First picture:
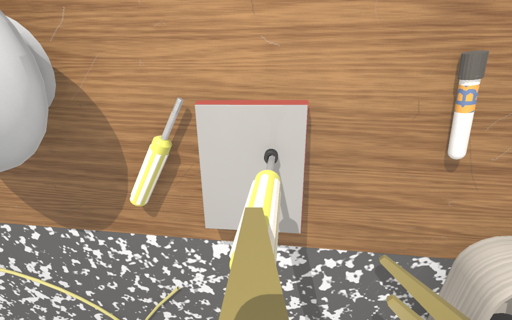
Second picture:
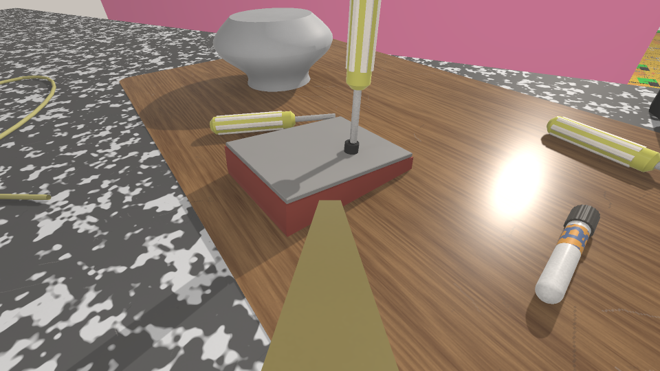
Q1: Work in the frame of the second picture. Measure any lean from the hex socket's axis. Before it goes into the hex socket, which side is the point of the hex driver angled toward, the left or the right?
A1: It's angled toward the right.
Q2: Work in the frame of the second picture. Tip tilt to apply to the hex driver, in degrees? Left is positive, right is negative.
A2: +2°
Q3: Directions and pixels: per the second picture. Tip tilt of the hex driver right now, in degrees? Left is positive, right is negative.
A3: -2°
